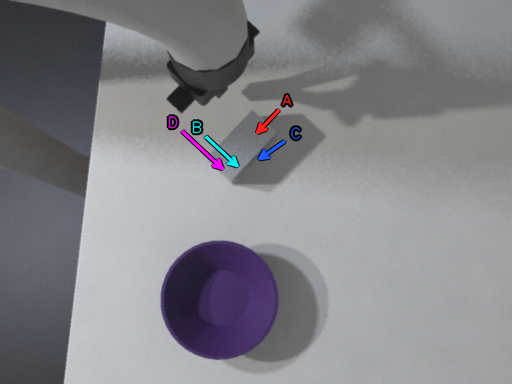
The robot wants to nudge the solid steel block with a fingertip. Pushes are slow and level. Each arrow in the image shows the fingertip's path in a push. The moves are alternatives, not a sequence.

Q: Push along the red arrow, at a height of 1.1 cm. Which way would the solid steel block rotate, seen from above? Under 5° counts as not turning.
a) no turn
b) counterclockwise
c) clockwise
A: a

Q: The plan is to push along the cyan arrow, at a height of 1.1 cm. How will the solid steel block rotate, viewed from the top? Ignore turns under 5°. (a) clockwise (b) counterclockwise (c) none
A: b

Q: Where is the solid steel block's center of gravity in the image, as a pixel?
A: (242, 147)

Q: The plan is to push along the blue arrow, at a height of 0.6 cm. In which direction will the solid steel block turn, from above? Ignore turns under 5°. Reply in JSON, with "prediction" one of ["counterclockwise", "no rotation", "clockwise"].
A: {"prediction": "no rotation"}
